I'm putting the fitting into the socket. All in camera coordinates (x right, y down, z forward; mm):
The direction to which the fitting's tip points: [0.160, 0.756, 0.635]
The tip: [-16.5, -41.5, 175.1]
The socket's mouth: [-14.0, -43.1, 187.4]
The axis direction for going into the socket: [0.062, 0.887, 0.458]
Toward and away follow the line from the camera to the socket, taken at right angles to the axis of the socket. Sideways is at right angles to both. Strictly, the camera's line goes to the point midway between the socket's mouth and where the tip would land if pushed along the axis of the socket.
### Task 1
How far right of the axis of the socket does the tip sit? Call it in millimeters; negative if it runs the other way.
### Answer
-3
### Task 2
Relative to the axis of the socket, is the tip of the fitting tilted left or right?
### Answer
right
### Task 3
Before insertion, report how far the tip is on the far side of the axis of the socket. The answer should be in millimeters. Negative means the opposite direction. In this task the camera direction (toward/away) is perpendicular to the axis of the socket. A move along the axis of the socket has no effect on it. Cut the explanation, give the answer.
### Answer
-11
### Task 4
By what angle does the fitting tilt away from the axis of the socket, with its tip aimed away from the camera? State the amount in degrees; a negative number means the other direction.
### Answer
+12.0
